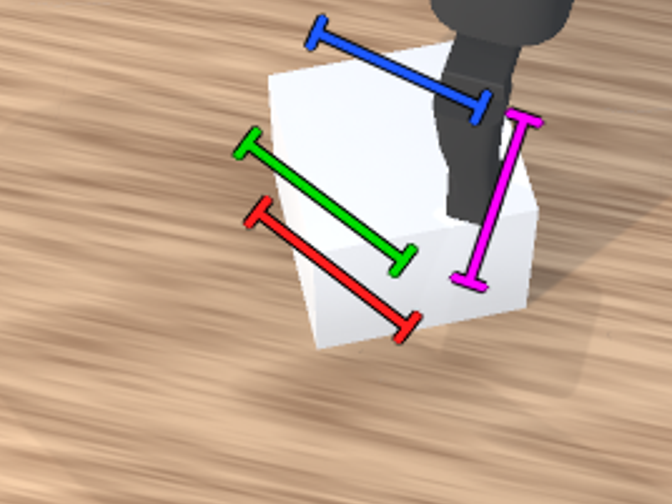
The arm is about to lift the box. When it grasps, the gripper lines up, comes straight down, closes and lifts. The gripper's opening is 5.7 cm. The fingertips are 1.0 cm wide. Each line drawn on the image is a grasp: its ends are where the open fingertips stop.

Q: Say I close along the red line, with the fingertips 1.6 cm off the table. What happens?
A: It slips out as the fingers close.
